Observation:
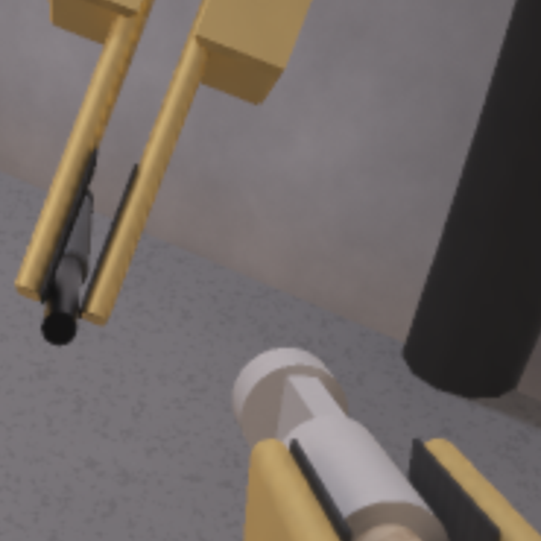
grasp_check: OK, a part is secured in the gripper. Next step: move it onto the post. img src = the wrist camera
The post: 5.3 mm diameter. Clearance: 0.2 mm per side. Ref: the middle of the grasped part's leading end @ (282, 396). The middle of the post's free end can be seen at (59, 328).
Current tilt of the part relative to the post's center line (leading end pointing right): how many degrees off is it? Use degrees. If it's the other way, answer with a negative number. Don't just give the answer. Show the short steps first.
Leading end at (282, 396)
30 mm back along its center line: (334, 478)
If it were straight, that would be at (320, 482)
The difference has a component of 14.1 px right
At about 8.93 px/mm, that's 14.1 / 8.93 = 1.6 mm
Its tail end leans asin(1.6 / 30) = 3° that way, so its leading end points left
So: -3

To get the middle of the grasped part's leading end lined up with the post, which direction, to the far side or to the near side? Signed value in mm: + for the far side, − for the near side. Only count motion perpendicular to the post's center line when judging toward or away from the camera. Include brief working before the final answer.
Leading end at (282, 396), post at (59, 328)
Gap along the axis ≈ 10.3 mm
Pushed straight on, it lands at (271, 373)
Its miss has a component of 82.6 px to the far side
Scale that way ≈ 6.5 px/mm
Offset = 82.6 / 6.5 = 12.7 mm
So: -12.7

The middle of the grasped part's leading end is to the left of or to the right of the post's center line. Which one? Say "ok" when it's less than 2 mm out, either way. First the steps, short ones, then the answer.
Leading end at (282, 396), post at (59, 328)
Gap along the axis ≈ 10.3 mm
Pushed straight on, it lands at (271, 373)
Its miss has a component of 202.3 px right
Scale that way ≈ 6.81 px/mm
Offset = 202.3 / 6.81 = 29.7 mm
So: Right
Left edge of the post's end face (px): (41, 331)
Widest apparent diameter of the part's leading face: 103 px
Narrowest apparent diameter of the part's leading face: 93 px
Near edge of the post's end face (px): (55, 311)
